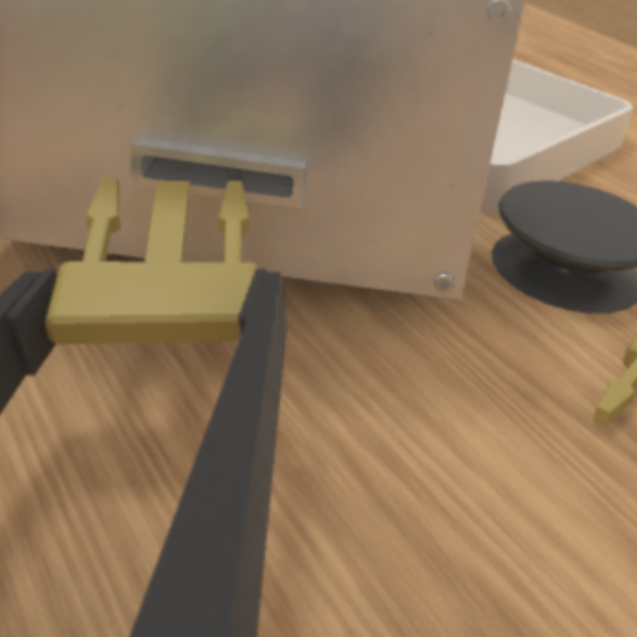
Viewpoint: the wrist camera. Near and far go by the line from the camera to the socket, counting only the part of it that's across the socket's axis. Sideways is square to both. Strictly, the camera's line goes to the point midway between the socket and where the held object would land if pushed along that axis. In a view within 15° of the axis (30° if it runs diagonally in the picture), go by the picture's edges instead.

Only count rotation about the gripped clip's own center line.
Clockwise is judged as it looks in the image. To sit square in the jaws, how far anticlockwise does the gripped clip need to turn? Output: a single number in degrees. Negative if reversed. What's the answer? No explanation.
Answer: +9

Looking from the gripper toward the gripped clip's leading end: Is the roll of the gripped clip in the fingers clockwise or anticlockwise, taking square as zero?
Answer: Clockwise

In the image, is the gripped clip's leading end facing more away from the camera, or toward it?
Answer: Away

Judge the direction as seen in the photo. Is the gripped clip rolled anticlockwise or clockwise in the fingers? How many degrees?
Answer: Clockwise, 9°
